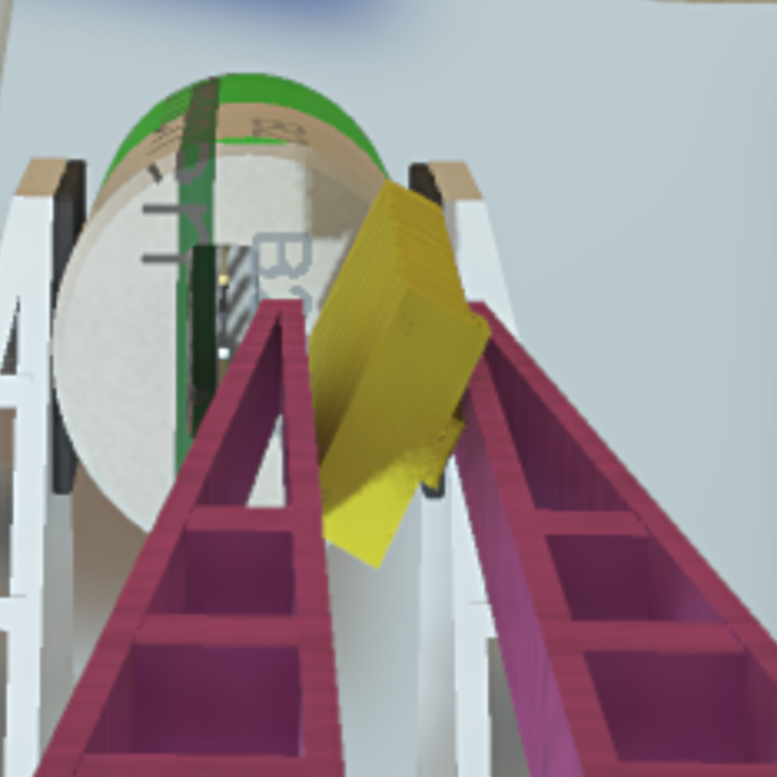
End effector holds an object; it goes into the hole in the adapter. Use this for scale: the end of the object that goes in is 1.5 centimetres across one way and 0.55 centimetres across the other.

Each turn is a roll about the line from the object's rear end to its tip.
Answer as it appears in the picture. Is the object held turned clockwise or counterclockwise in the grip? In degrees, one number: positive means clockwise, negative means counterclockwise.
27

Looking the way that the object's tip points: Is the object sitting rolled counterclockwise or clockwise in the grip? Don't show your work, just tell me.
clockwise

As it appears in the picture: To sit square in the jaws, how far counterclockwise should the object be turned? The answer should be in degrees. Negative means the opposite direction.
27
